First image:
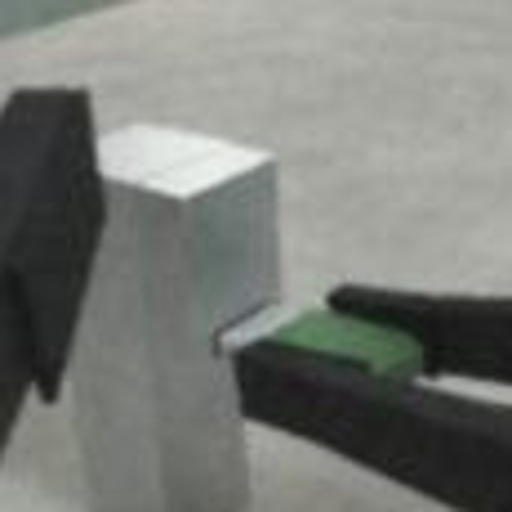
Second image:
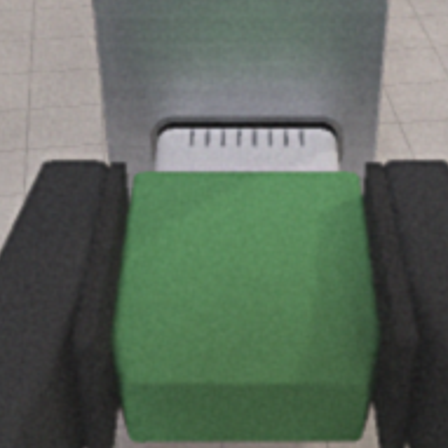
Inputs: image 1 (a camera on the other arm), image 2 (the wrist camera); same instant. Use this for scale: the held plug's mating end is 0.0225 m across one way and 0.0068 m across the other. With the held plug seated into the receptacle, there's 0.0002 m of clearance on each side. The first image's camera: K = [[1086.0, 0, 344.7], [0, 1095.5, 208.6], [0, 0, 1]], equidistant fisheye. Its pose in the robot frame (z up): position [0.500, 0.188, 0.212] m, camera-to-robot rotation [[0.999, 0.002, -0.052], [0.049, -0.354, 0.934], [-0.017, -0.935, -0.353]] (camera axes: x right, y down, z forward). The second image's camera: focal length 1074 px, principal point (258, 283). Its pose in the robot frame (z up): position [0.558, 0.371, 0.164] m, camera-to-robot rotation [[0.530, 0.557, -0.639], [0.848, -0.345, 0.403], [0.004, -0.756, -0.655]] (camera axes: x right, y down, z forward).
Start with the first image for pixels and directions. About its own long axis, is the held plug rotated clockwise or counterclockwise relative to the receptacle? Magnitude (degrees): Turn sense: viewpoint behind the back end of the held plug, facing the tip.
0°
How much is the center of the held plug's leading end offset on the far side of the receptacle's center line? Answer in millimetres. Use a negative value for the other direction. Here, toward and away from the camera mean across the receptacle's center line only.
0.0
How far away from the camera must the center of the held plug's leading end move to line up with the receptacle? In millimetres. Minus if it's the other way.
0.0
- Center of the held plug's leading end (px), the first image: (247, 331)
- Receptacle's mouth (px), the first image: (243, 330)
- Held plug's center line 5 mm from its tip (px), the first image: (262, 336)
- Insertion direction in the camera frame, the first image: [-0.83, -0.19, 0.53]
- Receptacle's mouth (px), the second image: (247, 145)
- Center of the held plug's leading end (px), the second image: (246, 151)
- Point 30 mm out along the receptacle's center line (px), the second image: (247, 303)
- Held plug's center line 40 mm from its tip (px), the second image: (245, 379)
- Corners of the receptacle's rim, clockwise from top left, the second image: (155, 121), (338, 121), (335, 169), (159, 169)
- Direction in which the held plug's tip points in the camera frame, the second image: [0.00, -0.66, 0.75]
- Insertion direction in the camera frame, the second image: [-0.01, -0.66, 0.76]
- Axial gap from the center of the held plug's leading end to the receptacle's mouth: 1.2 mm
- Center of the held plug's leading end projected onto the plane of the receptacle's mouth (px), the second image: (246, 145)
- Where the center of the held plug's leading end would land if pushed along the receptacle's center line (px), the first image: (243, 330)
